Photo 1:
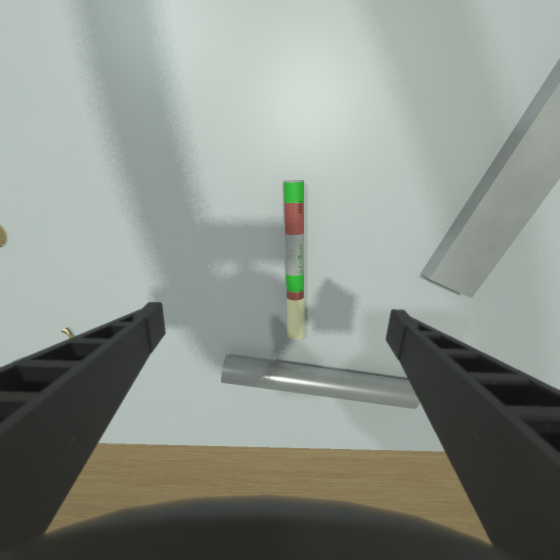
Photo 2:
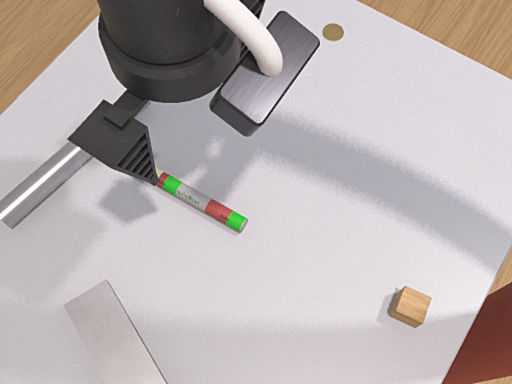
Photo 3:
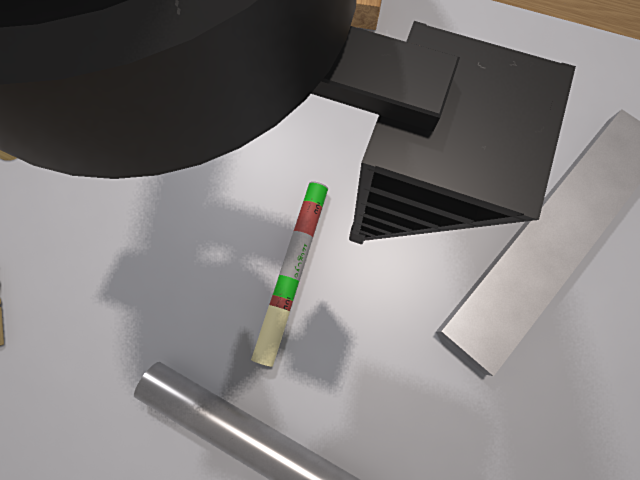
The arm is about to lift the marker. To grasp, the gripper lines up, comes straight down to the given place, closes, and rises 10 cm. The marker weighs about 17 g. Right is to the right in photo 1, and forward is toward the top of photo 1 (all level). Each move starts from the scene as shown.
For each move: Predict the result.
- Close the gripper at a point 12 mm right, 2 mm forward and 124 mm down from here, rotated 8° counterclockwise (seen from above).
It's held firmly, and lifts cleanly.
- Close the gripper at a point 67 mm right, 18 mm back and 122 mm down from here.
A finger hits the marker on the way in.
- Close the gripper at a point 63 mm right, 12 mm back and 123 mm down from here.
A finger hits the marker on the way in.
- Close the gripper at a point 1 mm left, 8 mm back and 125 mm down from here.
It's held firmly, and lifts cleanly.
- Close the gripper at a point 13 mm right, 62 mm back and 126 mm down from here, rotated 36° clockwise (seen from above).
It's held firmly, and lifts cleanly.
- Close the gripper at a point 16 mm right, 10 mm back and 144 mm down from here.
A finger hits the table on the way in.
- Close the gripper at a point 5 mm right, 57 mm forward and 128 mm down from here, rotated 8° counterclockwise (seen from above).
It's held firmly, and lifts cleanly.
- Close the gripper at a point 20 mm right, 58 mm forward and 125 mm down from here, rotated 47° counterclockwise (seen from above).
It slips out as the fingers close.
